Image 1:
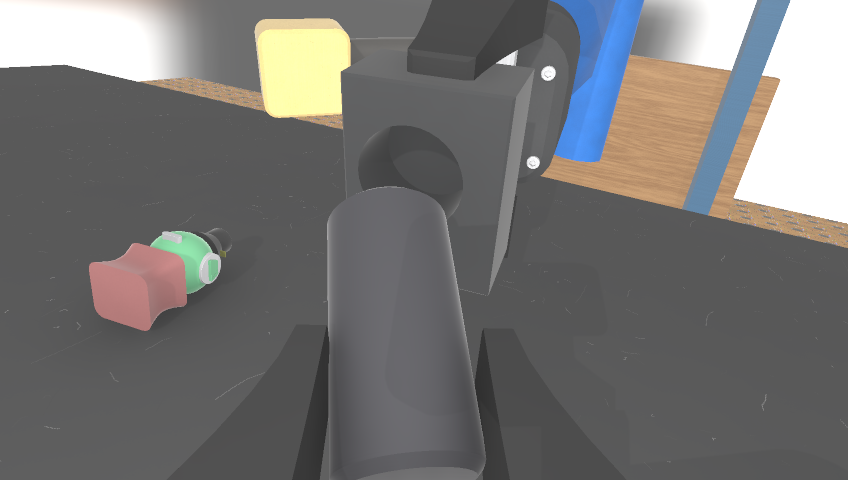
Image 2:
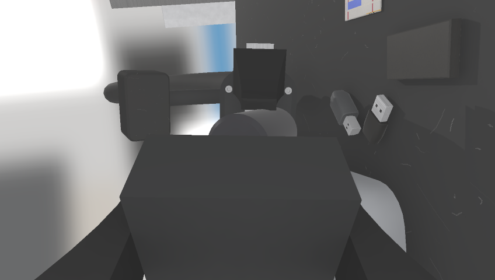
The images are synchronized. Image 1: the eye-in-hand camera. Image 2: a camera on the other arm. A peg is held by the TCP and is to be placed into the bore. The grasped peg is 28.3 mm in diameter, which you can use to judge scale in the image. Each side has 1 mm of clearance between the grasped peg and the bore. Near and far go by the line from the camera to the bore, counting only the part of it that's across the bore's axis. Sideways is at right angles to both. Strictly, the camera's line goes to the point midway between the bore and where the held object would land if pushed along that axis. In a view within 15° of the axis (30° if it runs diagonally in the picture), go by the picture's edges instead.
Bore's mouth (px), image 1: [409, 179]
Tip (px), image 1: [386, 220]
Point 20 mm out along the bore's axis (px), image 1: [380, 213]
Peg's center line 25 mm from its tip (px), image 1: [394, 312]
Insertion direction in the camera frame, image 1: [0.33, -0.52, 0.79]
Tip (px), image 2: [235, 148]
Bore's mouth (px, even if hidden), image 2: [231, 179]
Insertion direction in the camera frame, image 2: [0.00, 0.60, -0.80]
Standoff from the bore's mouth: 20.5 mm
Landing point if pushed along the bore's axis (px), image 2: [234, 183]
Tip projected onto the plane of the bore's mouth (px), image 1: [415, 184]
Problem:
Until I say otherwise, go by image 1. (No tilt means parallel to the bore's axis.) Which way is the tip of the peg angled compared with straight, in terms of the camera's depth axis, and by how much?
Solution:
Toward the camera, 5°
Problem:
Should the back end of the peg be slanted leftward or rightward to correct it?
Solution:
It should be slanted leftward.
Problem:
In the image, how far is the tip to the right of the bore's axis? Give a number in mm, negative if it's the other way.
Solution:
2.2
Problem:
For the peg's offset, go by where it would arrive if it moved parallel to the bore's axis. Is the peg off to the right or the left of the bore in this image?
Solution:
The right
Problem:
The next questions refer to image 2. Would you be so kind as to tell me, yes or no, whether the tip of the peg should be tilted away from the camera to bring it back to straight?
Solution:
Yes
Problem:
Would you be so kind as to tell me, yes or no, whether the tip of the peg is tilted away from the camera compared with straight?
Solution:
No
